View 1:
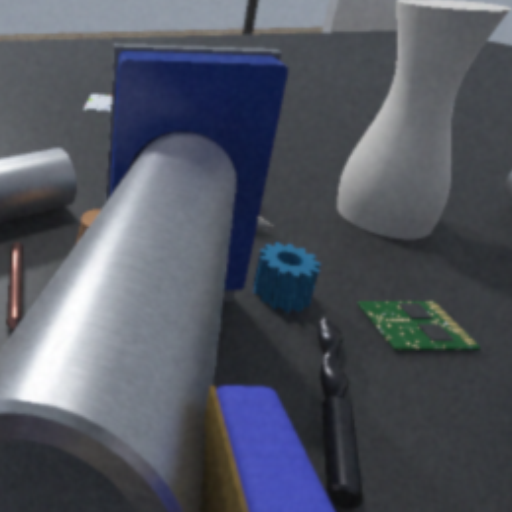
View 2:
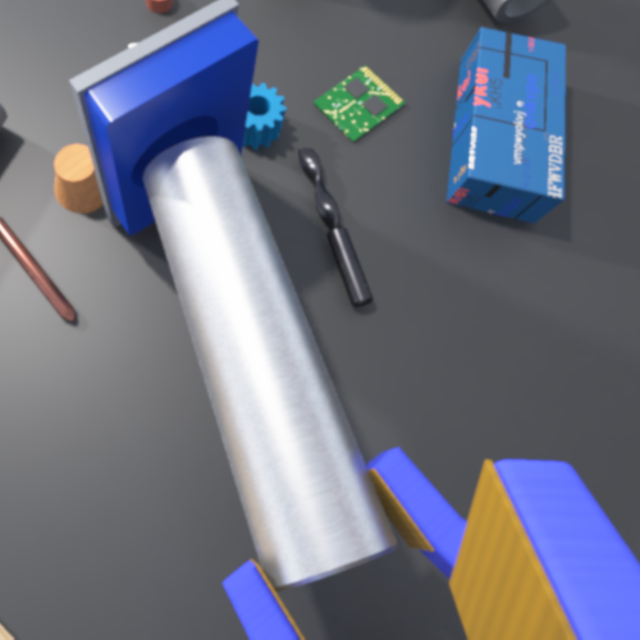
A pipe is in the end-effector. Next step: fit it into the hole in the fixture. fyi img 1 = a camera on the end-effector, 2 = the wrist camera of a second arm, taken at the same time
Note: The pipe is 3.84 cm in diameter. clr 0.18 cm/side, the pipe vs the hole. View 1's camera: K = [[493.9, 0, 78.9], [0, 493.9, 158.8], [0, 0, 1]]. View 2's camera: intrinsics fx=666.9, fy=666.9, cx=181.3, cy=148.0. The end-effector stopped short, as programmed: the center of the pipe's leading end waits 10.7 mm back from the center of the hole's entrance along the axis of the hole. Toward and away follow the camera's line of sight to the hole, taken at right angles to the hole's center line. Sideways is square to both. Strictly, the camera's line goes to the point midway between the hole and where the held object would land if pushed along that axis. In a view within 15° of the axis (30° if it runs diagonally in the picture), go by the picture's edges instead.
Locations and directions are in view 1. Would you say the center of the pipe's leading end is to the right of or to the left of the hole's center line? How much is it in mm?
Right, 2.0 mm
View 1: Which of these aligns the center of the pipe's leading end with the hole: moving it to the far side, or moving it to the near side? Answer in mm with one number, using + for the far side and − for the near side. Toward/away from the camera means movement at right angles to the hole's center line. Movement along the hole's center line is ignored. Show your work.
View 1: tip at [184, 180], hole at [177, 178]
View 2: tip at [191, 167], hole at [175, 152]
Let g be the gap along the axis, d the offset away from view 1's camera, and s the offset to the right in view 1
s ≈ 2.0 mm
In view 1 it looks 1.4 mm out along the axis: 0.47 g + 0.88 d - 0.01 s = 1.4
In view 2 it looks 8.1 mm out along the axis: 0.92 g + 0.39 d - 0.05 s = 8.1
Solving: g = 10.6 mm, d = -4.1 mm
So: 4.1
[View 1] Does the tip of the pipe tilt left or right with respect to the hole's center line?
Right
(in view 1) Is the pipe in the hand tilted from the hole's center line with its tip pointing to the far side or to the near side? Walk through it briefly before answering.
Tip at [184, 180]
50 mm back along its center line: [161, 237]
If it were straight, that would be at [211, 255]
The difference has a component of 27.6 px to the near side
At about 2.83 px/mm, that's 27.6 / 2.83 = 9.8 mm
Its back end leans asin(9.8 / 50) = 11° that way, so its tip points to the far side
So: Far side
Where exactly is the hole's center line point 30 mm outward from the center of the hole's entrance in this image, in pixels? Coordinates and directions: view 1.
[190, 215]
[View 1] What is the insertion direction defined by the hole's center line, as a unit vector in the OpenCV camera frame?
[0.03, -0.41, 0.91]
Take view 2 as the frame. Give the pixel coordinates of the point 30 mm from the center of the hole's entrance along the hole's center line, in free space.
[219, 210]
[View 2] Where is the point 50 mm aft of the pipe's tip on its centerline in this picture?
[232, 284]
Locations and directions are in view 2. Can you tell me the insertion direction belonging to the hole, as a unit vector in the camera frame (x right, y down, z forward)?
[-0.56, -0.73, 0.39]
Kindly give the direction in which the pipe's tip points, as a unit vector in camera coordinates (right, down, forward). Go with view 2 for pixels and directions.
[-0.28, -0.80, 0.52]
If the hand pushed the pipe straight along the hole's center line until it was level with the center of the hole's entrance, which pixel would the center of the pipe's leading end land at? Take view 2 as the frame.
[176, 147]
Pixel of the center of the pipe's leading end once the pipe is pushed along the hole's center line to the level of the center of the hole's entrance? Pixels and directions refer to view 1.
[179, 168]
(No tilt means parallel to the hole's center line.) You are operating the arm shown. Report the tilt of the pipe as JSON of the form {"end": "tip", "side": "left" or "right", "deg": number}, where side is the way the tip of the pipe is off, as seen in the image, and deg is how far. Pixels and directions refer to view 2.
{"end": "tip", "side": "right", "deg": 15}
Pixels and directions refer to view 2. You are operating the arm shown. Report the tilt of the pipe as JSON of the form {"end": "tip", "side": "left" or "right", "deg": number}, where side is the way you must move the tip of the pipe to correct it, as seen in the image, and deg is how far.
{"end": "tip", "side": "left", "deg": 15}
